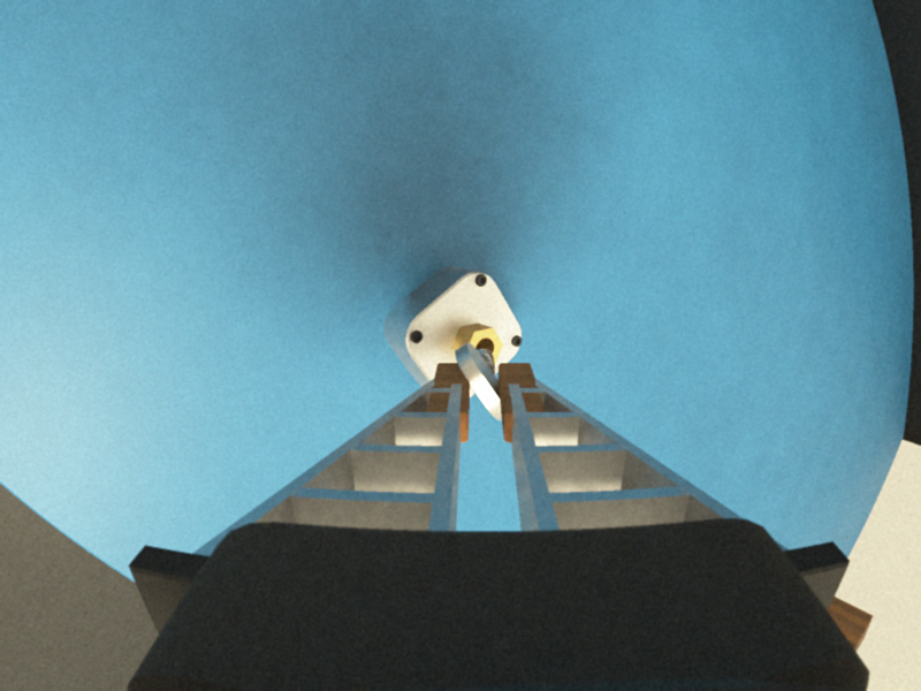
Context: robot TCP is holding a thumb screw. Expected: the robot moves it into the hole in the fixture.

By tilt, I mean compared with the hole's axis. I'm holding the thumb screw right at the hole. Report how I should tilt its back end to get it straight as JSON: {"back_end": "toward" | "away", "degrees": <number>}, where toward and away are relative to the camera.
{"back_end": "away", "degrees": 29}
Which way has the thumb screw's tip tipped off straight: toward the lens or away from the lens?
Away from the lens, by 29°.
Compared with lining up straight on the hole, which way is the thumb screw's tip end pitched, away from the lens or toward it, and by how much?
Away from the lens, 29°
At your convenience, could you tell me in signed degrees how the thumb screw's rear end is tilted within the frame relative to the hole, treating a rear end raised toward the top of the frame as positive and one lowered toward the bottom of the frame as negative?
-15°
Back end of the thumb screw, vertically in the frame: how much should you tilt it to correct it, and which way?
15°, up
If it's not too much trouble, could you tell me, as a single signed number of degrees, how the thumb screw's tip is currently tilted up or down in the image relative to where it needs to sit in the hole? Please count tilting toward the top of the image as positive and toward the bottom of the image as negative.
+15°
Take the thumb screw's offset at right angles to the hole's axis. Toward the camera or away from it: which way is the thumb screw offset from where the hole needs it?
Toward
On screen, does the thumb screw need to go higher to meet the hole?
Yes
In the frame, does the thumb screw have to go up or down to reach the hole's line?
It has to go up in the frame.
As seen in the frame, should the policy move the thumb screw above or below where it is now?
Above
